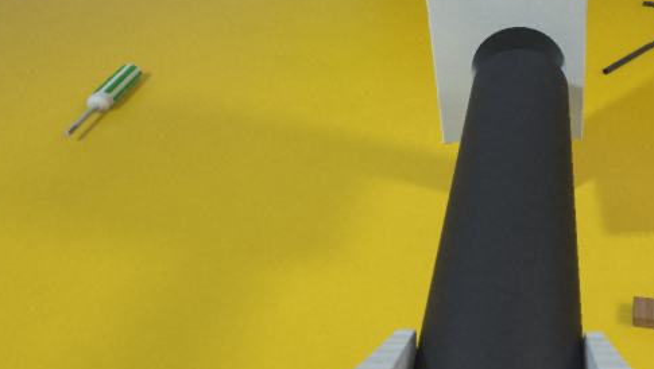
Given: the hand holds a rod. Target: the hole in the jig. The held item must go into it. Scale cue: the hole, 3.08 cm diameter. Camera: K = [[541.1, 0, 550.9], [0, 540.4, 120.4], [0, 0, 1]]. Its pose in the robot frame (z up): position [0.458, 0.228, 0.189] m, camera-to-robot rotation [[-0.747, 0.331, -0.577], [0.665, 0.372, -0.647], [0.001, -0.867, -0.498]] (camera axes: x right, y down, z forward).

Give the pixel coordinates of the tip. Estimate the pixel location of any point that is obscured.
(520, 87)
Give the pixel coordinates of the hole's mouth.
(519, 72)
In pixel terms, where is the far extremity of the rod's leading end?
(521, 121)
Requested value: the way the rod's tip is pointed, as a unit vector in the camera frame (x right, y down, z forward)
[-0.01, -0.59, 0.81]
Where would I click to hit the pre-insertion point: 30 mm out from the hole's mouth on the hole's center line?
(520, 117)
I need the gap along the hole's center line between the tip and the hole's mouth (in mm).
7.1 mm
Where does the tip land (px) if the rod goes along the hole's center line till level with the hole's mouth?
(520, 78)
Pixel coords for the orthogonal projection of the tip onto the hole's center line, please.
(519, 81)
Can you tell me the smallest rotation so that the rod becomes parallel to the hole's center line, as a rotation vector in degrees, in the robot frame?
[5, -4, 3]
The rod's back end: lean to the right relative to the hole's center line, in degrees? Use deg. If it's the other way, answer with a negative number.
-3
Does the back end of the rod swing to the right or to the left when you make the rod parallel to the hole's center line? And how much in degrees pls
Right, 3°
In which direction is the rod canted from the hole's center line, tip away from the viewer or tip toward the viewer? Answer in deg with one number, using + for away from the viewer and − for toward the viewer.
-6
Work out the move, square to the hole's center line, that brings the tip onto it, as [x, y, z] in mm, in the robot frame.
[0.3, -0.2, 2.3]
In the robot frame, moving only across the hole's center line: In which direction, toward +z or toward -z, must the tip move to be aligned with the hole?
+z
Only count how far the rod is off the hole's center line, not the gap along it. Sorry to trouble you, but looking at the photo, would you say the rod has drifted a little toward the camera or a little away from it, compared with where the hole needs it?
away
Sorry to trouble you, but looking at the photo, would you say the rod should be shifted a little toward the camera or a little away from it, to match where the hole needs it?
toward
